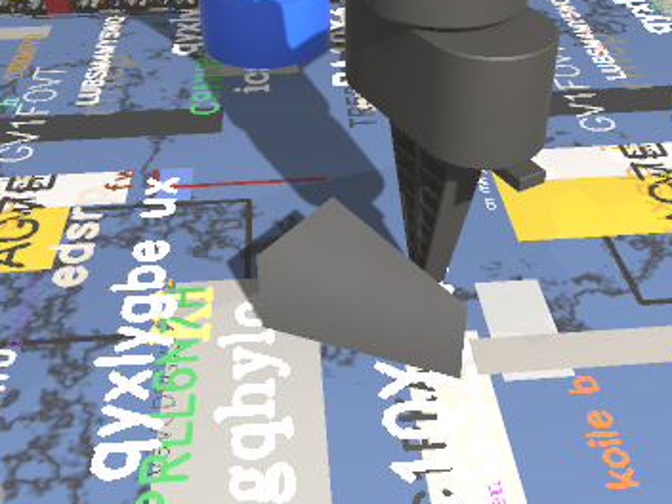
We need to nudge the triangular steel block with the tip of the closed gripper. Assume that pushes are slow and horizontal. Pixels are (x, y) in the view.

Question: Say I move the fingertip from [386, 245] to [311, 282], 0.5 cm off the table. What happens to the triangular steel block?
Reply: It slides, and turns counterclockwise by about 35° (seen from above).

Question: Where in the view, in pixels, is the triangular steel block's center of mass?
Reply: [349, 286]

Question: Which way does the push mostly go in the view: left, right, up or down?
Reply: left
